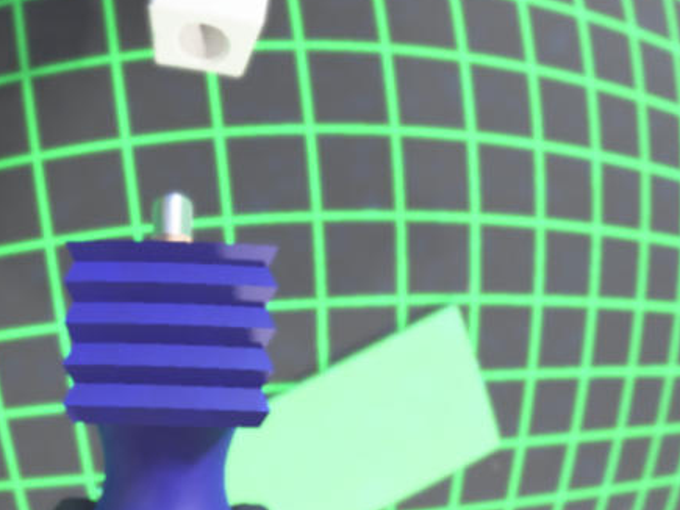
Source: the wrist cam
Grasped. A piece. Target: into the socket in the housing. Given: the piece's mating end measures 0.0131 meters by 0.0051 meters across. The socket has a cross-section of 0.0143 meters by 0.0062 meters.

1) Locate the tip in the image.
[172, 205]

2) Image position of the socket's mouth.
[201, 45]

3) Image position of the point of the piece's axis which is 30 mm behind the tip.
[166, 434]

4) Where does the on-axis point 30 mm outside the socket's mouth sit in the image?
[162, 265]

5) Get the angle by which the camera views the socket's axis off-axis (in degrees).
68.4 degrees

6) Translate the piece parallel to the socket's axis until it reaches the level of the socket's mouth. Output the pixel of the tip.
[199, 50]

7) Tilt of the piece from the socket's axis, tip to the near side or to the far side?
far side

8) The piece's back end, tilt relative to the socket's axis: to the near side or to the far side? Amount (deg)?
near side, 7.9 degrees

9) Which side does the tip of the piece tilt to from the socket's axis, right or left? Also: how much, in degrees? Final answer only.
left, 7.7 degrees

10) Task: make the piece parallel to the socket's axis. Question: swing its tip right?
yes

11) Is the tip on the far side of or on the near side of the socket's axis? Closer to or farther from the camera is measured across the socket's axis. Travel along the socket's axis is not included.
far side

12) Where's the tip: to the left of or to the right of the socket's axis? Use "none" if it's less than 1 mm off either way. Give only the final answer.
none
